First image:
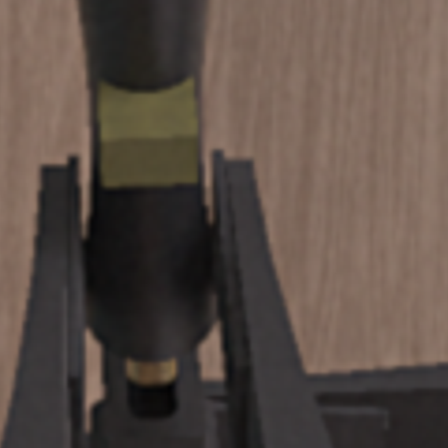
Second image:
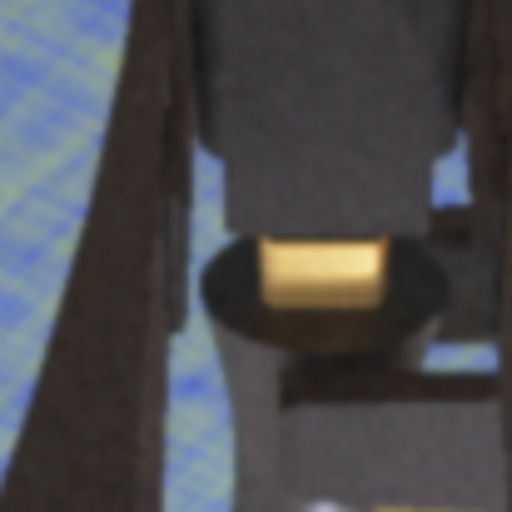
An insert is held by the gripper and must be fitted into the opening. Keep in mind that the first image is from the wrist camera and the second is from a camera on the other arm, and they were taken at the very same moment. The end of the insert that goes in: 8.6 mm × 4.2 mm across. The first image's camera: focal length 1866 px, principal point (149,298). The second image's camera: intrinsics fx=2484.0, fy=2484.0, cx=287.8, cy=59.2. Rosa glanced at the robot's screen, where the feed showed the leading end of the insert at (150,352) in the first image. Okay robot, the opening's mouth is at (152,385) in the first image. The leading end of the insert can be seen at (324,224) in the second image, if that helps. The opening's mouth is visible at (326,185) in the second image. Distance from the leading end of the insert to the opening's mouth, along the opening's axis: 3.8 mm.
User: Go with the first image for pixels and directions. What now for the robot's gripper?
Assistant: It's lined up and straight, so slide it straight in.

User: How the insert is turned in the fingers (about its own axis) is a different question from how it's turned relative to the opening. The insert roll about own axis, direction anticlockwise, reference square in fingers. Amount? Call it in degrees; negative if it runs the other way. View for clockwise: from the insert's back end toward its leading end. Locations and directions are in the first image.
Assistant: 0
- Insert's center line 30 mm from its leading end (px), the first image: (144,57)
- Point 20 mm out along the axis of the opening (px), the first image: (148,203)
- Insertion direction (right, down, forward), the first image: [0.02, 0.78, 0.63]
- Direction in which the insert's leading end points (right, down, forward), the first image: [0.02, 0.78, 0.63]
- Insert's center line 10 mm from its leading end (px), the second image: (322,321)
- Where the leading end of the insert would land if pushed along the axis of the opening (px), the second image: (325,185)
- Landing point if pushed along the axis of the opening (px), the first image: (151,385)

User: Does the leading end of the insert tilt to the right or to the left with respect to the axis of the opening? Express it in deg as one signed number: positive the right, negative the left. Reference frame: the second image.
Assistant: 0
